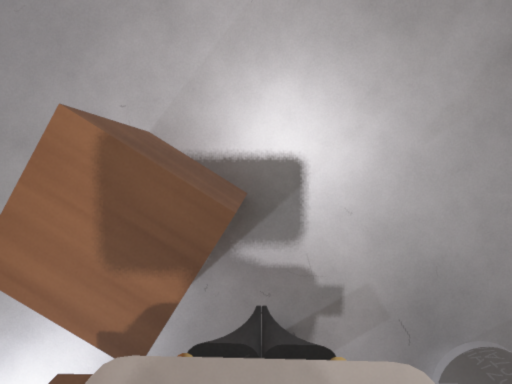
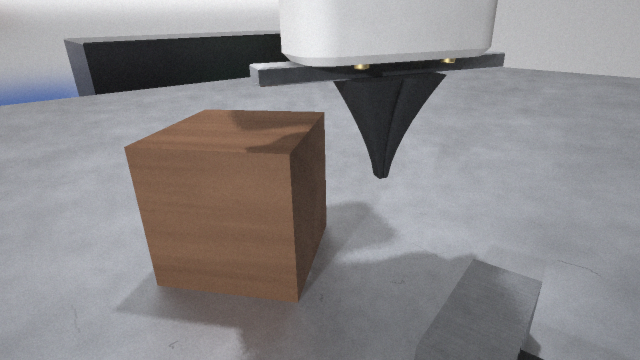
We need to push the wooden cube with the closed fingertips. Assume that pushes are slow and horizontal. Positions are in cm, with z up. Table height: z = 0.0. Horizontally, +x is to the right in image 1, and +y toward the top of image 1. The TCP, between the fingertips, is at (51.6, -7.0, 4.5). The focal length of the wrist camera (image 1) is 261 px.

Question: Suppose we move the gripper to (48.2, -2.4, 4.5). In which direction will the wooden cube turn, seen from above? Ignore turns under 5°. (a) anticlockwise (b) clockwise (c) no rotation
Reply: a
